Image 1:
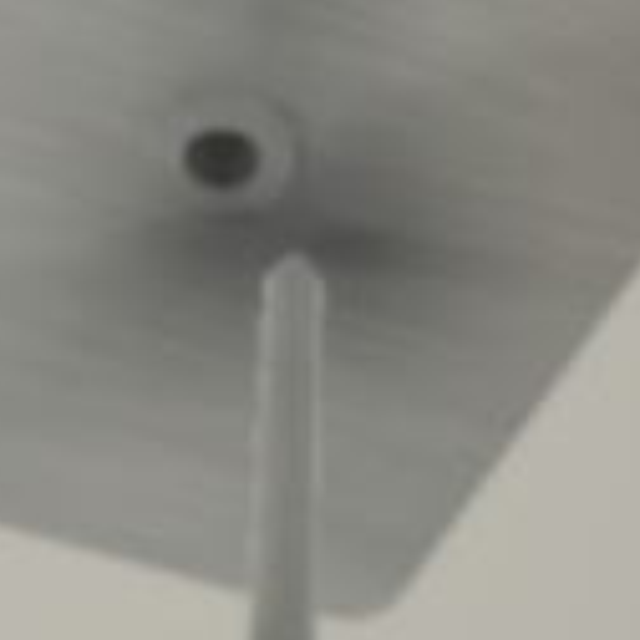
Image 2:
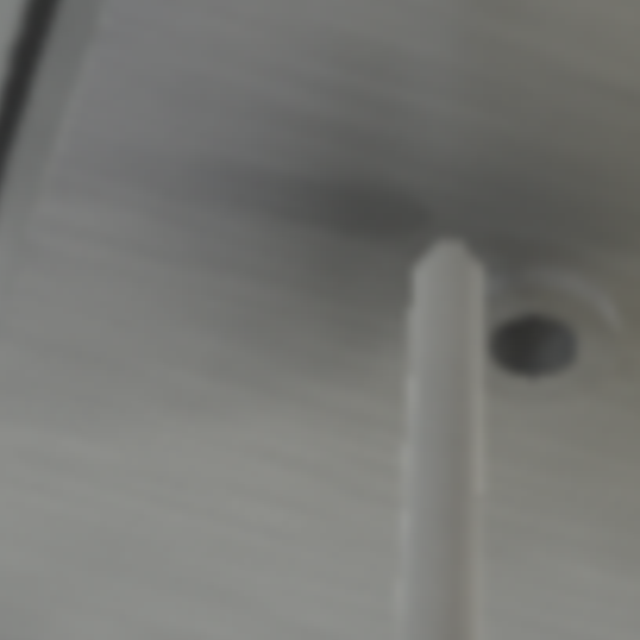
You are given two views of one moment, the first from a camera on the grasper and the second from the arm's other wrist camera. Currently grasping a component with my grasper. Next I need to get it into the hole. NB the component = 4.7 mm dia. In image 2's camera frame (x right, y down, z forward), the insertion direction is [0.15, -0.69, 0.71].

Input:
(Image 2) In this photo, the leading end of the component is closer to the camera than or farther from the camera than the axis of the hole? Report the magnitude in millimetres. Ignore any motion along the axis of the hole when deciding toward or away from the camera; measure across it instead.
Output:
10.2 mm closer

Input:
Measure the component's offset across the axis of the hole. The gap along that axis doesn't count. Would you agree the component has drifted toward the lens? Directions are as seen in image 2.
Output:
Yes

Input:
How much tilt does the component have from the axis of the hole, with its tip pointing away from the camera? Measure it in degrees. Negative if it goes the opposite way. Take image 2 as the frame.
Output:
0

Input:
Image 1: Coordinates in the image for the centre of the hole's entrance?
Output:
[221, 159]

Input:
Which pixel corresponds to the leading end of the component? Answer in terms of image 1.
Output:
[293, 262]

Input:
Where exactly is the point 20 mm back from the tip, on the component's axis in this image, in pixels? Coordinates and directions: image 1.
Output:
[288, 439]

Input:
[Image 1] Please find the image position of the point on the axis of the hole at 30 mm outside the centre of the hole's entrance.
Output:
[201, 432]

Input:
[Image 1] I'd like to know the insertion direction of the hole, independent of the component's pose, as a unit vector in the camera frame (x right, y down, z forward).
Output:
[0.15, -0.69, 0.71]

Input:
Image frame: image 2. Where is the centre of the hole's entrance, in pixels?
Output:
[533, 346]

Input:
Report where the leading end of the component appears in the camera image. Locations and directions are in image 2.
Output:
[450, 250]

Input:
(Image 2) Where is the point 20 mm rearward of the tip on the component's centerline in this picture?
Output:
[443, 468]

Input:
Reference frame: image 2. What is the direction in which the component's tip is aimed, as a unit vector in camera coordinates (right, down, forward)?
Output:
[0.15, -0.69, 0.71]

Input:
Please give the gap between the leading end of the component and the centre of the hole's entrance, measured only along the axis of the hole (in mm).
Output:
1.1

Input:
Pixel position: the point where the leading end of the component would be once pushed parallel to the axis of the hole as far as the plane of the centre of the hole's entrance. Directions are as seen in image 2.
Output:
[450, 239]

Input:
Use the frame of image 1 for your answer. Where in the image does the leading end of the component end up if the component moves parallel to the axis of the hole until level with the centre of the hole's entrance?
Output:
[293, 253]

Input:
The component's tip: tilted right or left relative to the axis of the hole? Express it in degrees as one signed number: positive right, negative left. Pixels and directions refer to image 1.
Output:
0
